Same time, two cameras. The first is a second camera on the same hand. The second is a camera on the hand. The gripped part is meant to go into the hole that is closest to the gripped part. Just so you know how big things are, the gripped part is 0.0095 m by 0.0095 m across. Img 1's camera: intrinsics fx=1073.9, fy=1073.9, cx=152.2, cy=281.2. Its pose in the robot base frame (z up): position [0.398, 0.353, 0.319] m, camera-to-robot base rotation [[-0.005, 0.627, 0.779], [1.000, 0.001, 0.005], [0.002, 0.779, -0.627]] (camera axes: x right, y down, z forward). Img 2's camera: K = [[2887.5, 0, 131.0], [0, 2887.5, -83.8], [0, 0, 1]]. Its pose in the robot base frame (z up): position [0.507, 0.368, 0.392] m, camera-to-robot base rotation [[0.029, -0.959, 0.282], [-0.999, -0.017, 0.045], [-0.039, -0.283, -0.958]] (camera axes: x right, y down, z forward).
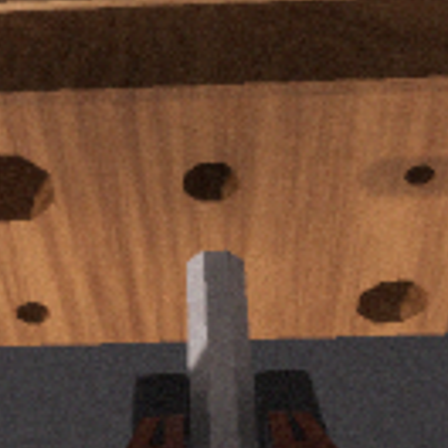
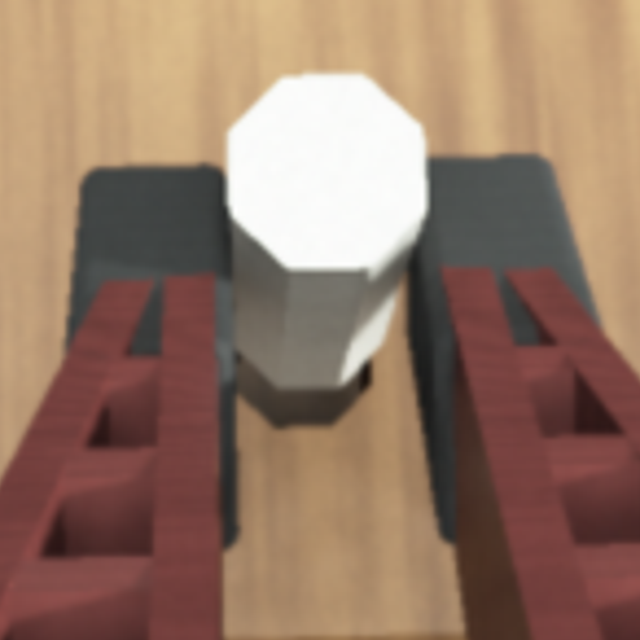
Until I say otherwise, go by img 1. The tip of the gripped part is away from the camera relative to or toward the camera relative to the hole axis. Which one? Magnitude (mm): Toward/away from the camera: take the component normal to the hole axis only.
Away, 0.1 mm

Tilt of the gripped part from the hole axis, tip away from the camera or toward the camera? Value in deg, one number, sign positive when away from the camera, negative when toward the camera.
0
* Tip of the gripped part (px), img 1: [215, 269]
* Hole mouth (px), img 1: [211, 182]
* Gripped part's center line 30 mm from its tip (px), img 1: [222, 425]
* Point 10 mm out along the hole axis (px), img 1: [213, 224]
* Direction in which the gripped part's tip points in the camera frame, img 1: [0.00, -0.78, 0.63]
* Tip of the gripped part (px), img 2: [306, 313]
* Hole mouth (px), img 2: [300, 357]
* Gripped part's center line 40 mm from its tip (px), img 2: [323, 195]
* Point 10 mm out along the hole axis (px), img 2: [303, 336]
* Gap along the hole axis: 19.8 mm
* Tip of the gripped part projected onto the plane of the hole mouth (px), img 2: [300, 356]
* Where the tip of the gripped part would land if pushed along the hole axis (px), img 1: [211, 182]

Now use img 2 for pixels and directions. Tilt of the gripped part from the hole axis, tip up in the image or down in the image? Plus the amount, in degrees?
0°
